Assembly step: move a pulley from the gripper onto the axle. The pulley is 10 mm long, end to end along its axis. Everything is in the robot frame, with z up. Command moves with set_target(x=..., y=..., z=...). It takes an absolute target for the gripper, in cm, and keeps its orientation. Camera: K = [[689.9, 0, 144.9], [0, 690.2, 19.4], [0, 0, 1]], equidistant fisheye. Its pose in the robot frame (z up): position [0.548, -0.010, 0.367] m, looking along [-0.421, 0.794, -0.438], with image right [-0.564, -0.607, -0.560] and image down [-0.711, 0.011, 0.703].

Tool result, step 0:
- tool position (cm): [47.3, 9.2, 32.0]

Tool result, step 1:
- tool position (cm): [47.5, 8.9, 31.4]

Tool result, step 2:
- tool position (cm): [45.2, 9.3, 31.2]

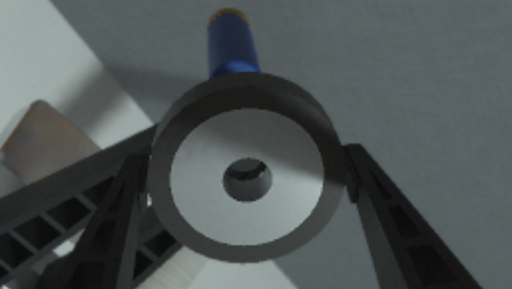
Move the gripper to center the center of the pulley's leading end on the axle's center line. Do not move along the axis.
set_target(x=45.3, y=9.3, z=31.1)

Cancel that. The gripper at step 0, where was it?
[47.3, 9.2, 32.0]
